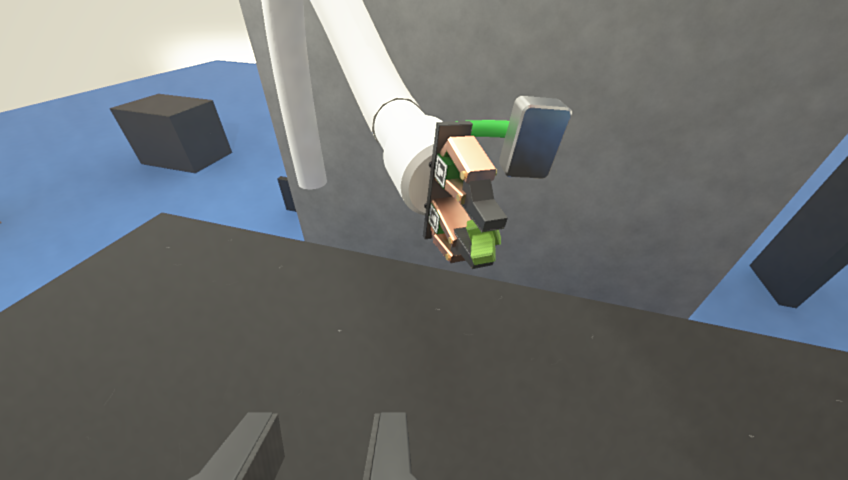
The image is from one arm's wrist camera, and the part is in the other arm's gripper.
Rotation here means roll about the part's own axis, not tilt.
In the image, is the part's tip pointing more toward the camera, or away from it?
toward
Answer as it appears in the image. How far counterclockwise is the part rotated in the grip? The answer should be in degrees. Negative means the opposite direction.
27.3
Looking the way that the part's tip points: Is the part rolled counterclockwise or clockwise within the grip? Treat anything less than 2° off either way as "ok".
clockwise
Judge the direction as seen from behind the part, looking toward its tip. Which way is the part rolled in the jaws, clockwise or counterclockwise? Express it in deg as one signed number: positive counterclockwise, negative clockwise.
-27.3
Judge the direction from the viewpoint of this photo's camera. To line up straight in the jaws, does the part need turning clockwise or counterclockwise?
clockwise
